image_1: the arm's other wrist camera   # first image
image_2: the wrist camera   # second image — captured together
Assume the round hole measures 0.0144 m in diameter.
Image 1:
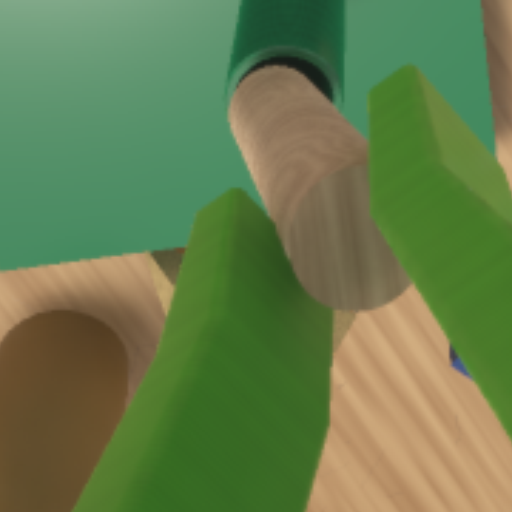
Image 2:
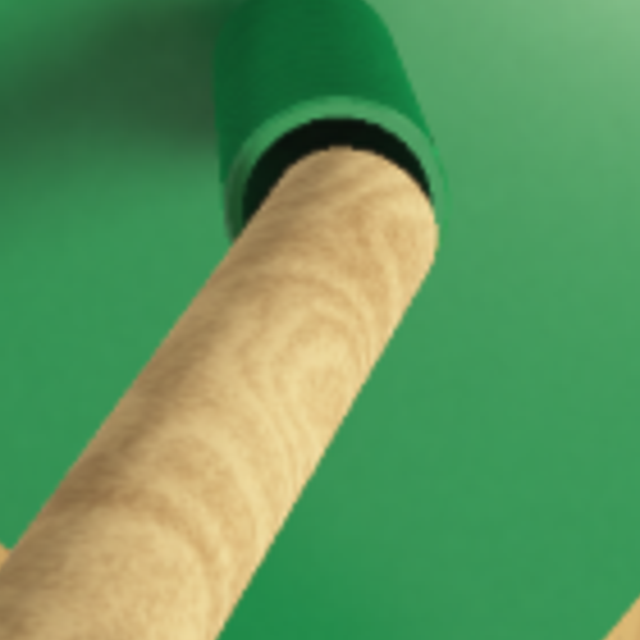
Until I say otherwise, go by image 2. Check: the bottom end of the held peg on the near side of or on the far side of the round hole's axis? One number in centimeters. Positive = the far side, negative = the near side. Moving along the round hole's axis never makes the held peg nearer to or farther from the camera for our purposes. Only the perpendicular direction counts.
0.1
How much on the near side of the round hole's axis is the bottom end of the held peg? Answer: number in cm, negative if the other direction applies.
-0.1
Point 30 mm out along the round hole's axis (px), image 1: (271, 223)
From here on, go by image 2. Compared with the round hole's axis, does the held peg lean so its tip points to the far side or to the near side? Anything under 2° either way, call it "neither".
Near side
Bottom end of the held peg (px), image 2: (353, 226)
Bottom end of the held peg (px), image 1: (274, 111)
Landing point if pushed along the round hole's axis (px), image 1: (275, 102)
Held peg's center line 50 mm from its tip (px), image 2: (100, 616)
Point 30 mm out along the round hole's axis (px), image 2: (370, 348)
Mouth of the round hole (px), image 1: (283, 100)
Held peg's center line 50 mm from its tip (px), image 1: (317, 175)
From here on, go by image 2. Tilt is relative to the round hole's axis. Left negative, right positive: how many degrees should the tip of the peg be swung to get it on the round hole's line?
-23°
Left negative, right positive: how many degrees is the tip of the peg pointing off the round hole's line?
23°
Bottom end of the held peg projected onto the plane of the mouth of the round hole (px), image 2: (350, 216)
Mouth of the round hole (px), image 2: (337, 208)
